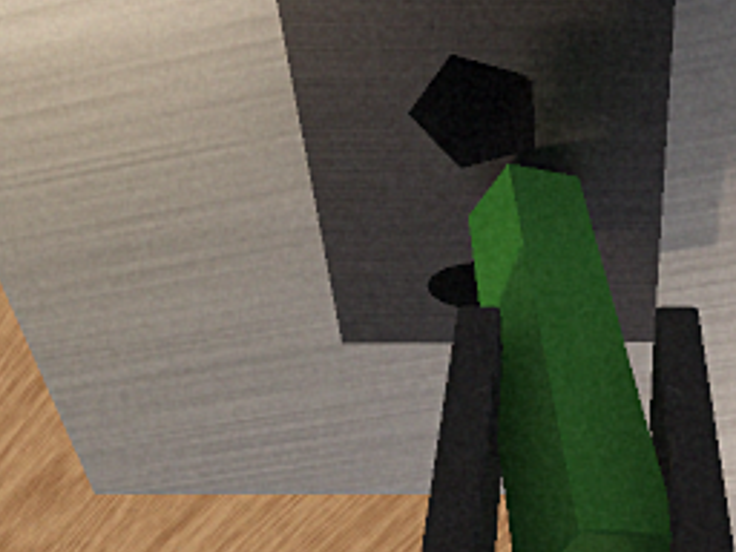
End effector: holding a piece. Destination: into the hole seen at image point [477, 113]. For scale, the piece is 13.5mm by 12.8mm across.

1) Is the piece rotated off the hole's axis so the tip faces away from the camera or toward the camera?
away

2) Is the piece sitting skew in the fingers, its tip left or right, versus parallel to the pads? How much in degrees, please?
left, 9°

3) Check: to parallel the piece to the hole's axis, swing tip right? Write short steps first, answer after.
Tip at (529, 209)
30 mm back along its center line: (566, 392)
If it were straight, that would be at (518, 397)
The difference has a component of 47.8 px right
At about 10.57 px/mm, that's 47.8 / 10.57 = 4.5 mm
Its back end leans asin(4.5 / 30) = 9° that way, so its tip points left
So: yes

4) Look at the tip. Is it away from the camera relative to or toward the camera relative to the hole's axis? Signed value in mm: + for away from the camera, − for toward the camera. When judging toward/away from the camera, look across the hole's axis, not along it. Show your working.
Tip at (529, 209), hole at (477, 113)
Gap along the axis ≈ 2.0 mm
Pushed straight in, it lands at (529, 199)
Its miss has a component of 80.4 px away from the camera
Scale that way ≈ 7.34 px/mm
Offset = 80.4 / 7.34 = 11.0 mm
So: 11.0

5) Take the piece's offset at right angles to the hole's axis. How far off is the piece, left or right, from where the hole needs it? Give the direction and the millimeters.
6.8 mm right

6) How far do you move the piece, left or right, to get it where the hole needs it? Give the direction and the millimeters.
6.8 mm left

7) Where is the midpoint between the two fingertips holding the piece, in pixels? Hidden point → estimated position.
(577, 361)

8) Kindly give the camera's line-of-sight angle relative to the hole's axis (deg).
32°

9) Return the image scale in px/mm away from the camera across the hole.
7.8

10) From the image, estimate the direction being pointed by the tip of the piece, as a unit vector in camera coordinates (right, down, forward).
[-0.15, -0.62, 0.77]
